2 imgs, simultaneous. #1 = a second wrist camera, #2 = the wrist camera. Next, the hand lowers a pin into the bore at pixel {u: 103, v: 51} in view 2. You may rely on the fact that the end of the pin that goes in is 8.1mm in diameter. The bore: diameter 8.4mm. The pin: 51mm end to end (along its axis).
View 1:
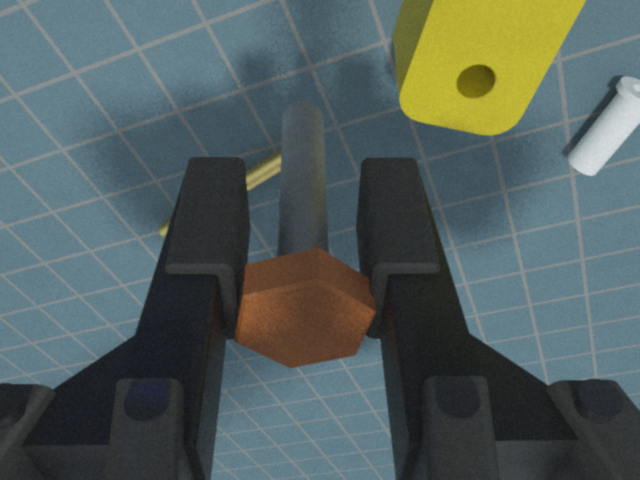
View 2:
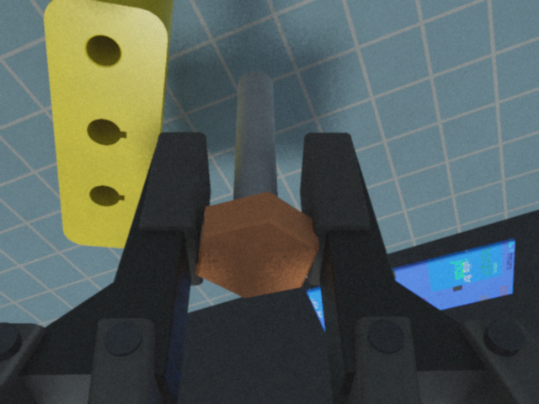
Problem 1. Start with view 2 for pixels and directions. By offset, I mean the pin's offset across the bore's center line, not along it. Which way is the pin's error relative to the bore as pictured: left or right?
Right
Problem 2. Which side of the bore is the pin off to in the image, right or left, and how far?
Right, 36.2 mm
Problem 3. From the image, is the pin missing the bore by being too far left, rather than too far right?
No
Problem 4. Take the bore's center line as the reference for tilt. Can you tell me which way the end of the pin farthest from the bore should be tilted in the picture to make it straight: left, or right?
Right
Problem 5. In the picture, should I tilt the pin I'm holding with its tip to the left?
Yes
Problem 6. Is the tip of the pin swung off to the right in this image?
Yes.
